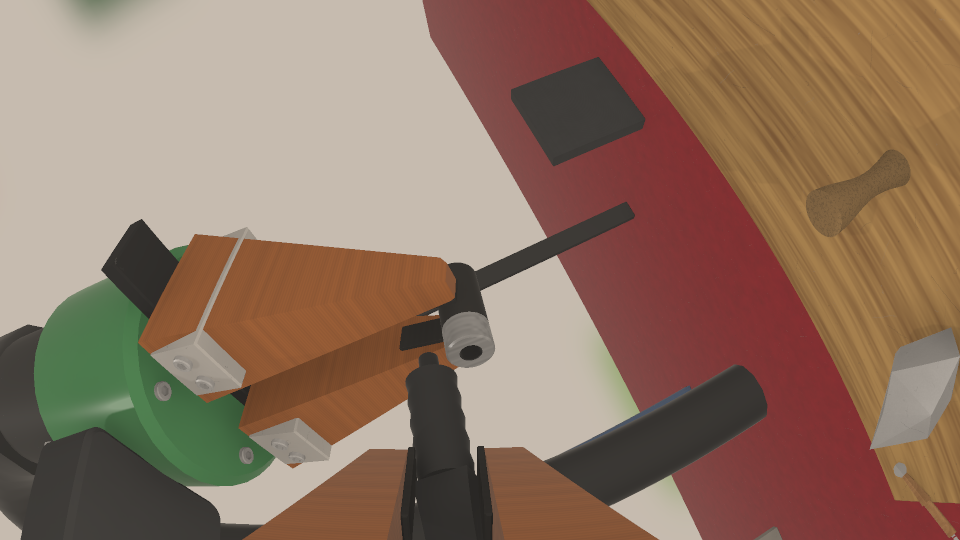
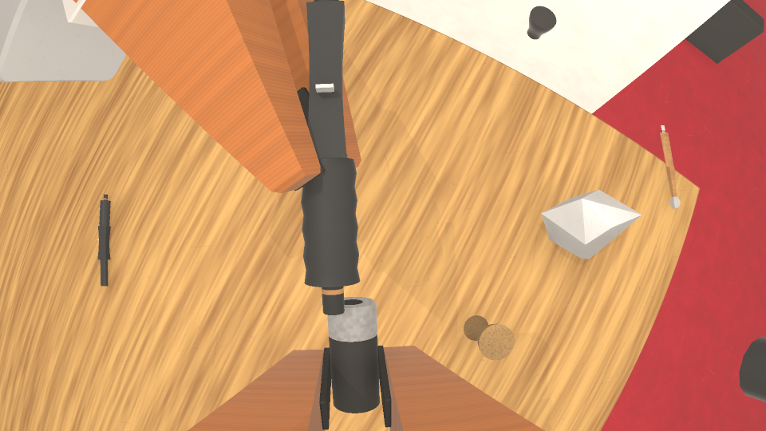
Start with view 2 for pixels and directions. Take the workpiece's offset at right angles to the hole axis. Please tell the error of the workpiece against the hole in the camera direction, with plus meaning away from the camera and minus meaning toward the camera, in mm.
-8.3 mm

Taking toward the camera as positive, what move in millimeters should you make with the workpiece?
-8.3 mm

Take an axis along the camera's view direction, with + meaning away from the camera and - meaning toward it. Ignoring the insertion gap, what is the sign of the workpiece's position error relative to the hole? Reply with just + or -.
-

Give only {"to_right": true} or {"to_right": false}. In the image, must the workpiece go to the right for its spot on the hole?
{"to_right": true}

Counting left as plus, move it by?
-3.7 mm

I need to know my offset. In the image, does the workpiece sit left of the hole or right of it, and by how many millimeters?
Left of it, 3.7 mm
